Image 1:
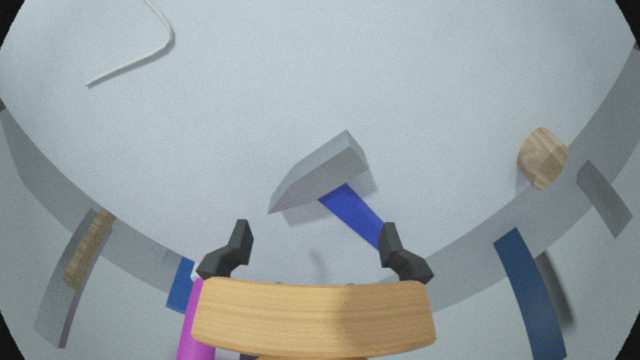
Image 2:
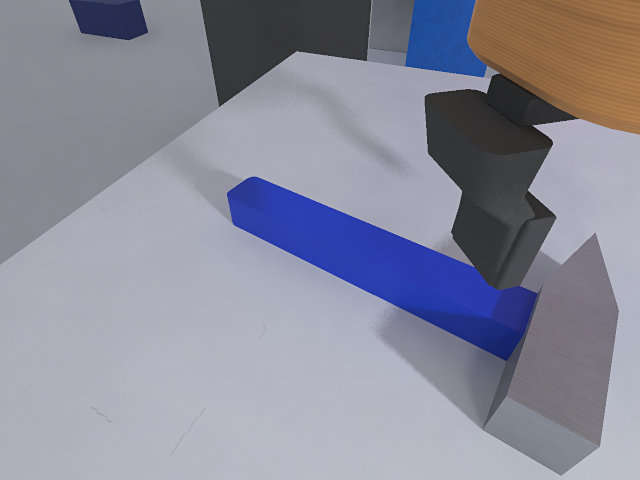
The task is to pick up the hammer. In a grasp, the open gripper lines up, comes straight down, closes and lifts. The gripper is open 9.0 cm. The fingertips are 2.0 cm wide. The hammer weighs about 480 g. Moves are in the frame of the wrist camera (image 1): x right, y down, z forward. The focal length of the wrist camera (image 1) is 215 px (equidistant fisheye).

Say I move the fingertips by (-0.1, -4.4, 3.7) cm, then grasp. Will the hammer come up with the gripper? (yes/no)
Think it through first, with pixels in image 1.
Open fingertips: (262, 168) and (367, 170)
Their height above the table: 1.3 cm
Way in: clear.
The fingers overlap it by 1.3 cm from their tips.
Width at the pads: 4.7 cm
Once gripped, the pads press on it about 30° from head-on.
Weight: about 480 g
Center of mass: (322, 179), 1.1 cm horizontally from the middle of where it's gripped
The pads can hold that.
Answer: yes

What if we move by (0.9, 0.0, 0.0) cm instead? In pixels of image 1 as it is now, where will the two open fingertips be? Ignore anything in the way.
(262, 230) and (391, 231)

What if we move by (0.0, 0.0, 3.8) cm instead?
(264, 219) and (368, 221)
